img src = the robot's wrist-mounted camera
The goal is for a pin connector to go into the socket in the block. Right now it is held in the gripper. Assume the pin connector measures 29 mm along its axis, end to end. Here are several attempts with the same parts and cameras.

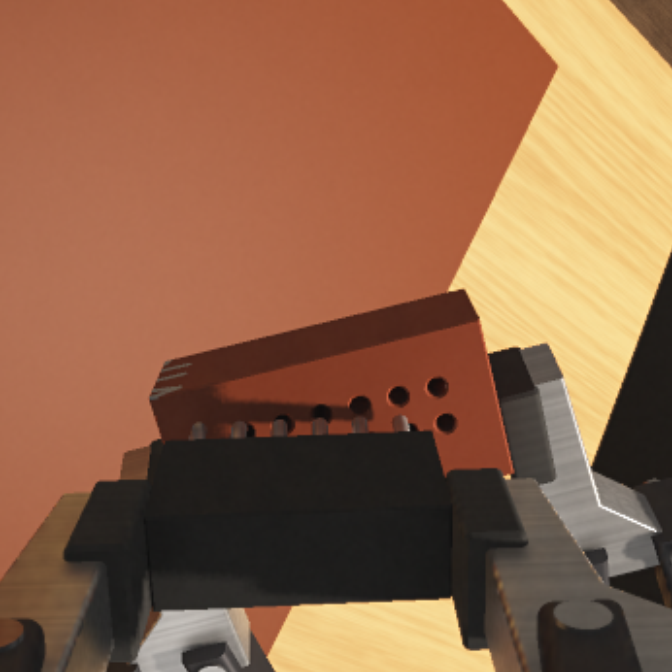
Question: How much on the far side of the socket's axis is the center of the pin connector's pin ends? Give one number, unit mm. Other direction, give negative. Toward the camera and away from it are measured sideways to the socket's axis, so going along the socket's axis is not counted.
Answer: +1.3
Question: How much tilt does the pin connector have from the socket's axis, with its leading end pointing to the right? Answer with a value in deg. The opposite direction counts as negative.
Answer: -1
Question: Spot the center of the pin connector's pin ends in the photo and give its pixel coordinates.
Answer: (300, 444)
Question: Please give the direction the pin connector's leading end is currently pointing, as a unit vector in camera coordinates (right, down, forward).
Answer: [-0.04, -0.33, 0.94]

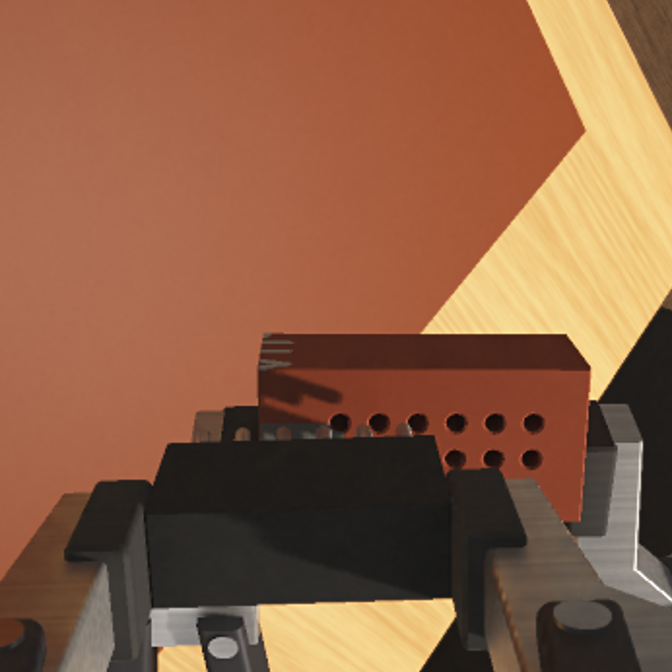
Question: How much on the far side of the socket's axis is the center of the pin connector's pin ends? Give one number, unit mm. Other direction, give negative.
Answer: -2.3
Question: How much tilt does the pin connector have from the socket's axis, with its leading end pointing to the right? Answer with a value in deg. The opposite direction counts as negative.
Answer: 0
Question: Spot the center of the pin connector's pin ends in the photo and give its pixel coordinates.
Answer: (304, 451)
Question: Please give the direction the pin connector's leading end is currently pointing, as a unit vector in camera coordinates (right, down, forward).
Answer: [-0.02, -0.28, 0.96]

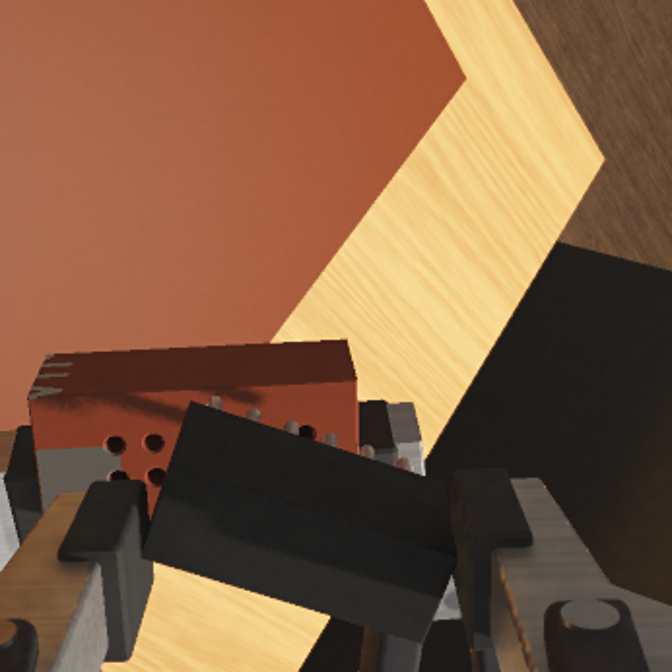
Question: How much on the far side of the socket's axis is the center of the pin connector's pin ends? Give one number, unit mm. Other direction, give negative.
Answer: -4.1
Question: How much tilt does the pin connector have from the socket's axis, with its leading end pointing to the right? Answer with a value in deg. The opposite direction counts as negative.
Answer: +4
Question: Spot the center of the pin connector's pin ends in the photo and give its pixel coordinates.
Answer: (303, 451)
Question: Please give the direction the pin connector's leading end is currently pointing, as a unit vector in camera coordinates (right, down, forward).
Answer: [-0.02, -0.28, 0.96]
